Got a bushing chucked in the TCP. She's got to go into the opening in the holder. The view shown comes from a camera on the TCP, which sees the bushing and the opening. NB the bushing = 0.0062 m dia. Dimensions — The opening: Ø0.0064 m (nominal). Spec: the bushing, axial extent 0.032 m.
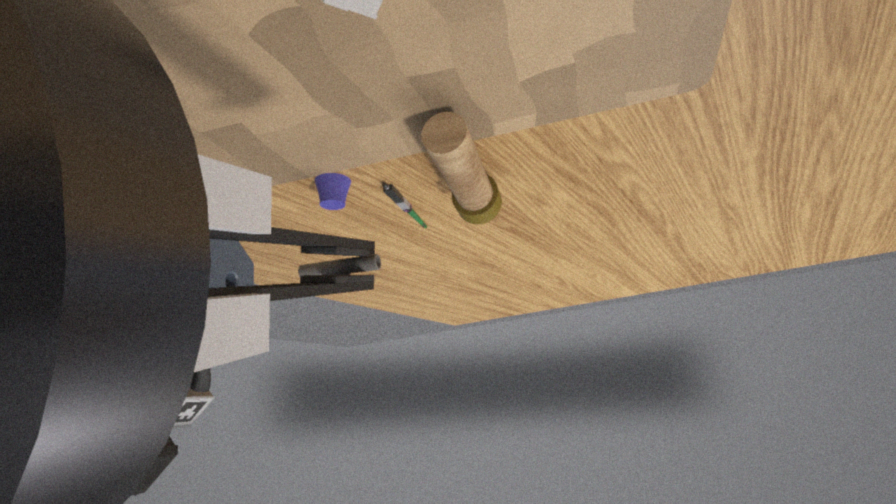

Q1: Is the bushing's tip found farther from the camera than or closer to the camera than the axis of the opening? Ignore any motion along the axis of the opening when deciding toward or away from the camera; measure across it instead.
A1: Farther
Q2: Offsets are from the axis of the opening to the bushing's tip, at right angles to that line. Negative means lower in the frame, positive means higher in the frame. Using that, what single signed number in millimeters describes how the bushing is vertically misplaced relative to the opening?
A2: +3.9 mm
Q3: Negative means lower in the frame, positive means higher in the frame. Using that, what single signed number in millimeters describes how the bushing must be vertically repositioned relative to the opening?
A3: -3.9 mm
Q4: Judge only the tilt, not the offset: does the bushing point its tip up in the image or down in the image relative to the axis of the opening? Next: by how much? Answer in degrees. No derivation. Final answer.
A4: Down, 8.3°
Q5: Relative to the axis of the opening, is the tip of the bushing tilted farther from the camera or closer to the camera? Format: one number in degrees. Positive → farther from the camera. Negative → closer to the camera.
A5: 0.0
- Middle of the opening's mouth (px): (232, 281)
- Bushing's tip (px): (302, 272)
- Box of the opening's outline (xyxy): [226, 272, 237, 289]
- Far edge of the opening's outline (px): (237, 281)
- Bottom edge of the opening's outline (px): (231, 289)
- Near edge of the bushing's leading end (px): (298, 272)
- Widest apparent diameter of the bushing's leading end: 16 px
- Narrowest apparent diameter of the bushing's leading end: 8 px
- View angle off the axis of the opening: 52.6°
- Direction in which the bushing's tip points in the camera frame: [-0.96, 0.13, 0.23]
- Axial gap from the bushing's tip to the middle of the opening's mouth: 24.4 mm
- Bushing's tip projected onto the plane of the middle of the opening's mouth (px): (247, 271)
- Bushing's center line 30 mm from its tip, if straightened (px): (374, 273)
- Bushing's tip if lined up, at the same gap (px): (289, 282)
